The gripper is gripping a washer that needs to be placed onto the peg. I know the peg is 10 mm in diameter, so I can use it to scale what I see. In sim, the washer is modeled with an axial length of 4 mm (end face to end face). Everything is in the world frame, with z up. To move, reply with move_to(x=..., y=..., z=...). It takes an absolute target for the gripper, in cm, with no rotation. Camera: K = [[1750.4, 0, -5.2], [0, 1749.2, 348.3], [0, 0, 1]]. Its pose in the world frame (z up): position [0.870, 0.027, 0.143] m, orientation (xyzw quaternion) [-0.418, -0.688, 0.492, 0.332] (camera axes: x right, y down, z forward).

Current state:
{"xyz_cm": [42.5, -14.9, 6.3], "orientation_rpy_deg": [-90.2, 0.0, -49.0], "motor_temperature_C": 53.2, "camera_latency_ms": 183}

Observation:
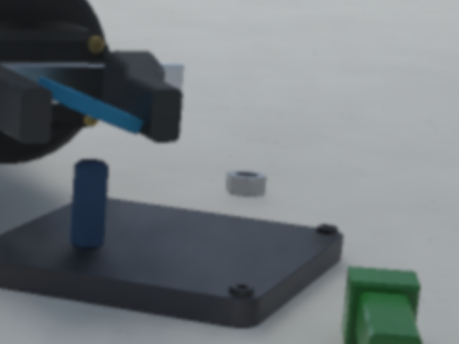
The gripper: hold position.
move_to(x=42.5, y=-14.9, z=6.3)
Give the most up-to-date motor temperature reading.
53.2 C
